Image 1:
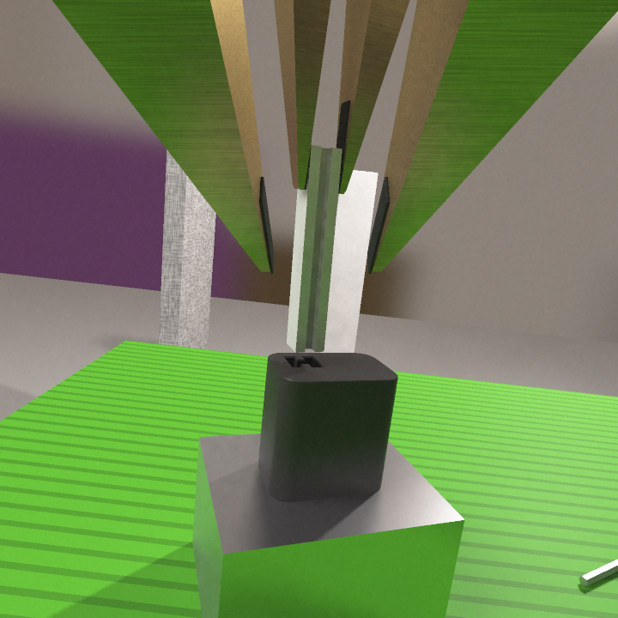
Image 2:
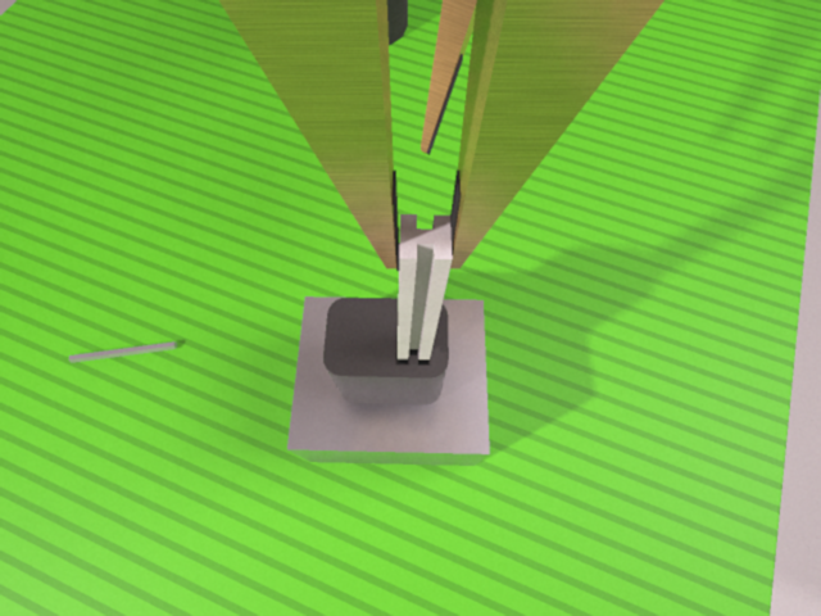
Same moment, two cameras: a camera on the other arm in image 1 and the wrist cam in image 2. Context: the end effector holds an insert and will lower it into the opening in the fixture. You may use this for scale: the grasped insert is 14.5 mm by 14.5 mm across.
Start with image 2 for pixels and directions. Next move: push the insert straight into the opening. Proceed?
Yes. It's lined up and straight, so guide it straight in.
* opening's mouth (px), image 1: [303, 361]
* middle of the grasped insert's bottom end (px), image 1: [304, 347]
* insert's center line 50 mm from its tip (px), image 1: [313, 245]
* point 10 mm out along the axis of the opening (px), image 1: [305, 342]
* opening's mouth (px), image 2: [413, 348]
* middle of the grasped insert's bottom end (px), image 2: [413, 343]
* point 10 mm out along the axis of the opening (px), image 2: [413, 341]
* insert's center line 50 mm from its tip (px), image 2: [418, 299]
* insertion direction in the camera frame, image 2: [0.00, 0.39, 0.92]
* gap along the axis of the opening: 0.73 cm
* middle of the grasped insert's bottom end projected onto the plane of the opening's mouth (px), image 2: [413, 348]
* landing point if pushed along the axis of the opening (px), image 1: [303, 361]
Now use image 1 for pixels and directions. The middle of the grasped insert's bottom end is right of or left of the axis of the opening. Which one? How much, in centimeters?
0.00 cm
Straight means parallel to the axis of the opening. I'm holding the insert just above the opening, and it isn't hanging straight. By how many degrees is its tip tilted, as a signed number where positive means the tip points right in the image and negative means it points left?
2°
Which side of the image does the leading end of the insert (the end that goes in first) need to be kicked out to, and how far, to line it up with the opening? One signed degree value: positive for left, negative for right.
2°
